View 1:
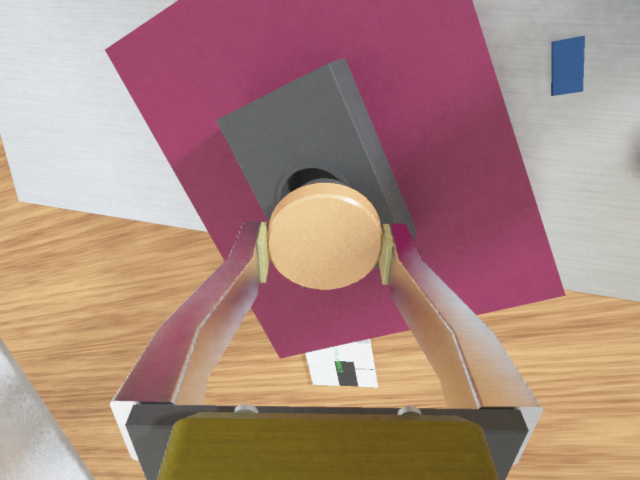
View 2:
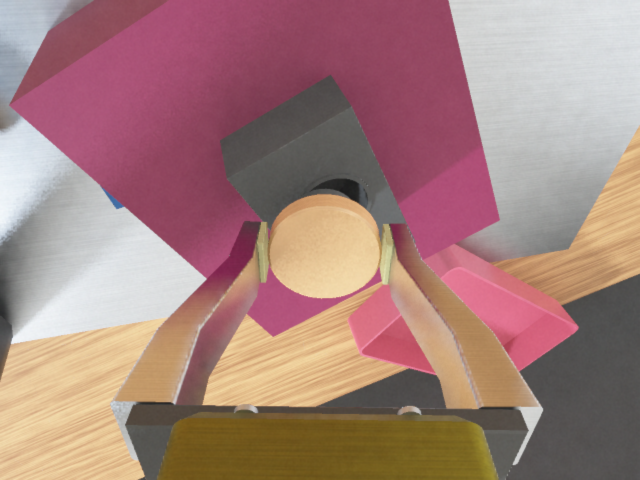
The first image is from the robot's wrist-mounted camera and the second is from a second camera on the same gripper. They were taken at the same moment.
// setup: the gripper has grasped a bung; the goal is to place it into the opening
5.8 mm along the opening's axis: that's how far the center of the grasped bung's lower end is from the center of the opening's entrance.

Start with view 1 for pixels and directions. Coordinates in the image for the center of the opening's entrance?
(314, 202)
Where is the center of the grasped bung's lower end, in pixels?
(324, 208)
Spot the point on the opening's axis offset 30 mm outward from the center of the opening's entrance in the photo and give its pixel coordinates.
(293, 230)
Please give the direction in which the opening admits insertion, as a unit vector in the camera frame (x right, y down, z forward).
[0.26, -0.42, 0.87]
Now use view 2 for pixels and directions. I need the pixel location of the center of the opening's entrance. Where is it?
(334, 207)
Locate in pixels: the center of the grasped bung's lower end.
(324, 218)
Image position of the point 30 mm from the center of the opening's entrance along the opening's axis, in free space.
(355, 254)
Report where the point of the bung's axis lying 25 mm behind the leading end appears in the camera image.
(324, 252)
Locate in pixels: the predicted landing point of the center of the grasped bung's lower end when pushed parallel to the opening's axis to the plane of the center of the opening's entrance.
(320, 210)
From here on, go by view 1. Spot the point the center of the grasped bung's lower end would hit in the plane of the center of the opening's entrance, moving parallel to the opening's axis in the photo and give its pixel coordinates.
(327, 204)
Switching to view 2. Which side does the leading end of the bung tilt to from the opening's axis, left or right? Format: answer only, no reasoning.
Right
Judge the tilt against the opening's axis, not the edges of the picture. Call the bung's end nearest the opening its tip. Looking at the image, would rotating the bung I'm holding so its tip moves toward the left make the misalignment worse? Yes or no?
No
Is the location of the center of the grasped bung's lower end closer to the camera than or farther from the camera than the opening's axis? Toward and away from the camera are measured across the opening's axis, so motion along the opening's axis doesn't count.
Closer
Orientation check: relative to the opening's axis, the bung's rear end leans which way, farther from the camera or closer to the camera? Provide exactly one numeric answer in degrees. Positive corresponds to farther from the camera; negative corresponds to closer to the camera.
-13
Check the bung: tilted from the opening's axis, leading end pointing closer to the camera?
No
